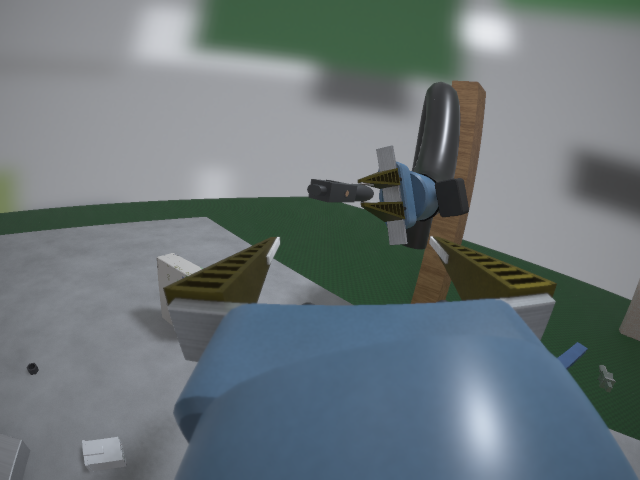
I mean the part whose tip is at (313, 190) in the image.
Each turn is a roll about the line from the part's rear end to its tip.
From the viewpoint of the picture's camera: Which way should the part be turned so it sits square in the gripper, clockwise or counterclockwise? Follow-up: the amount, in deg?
counterclockwise, 21 deg
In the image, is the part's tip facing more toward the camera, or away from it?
toward
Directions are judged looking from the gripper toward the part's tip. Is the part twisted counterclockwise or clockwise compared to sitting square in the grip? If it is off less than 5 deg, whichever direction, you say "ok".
counterclockwise
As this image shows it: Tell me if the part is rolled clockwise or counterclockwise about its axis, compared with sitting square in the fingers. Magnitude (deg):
clockwise, 21 deg
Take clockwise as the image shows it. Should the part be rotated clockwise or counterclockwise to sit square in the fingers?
counterclockwise
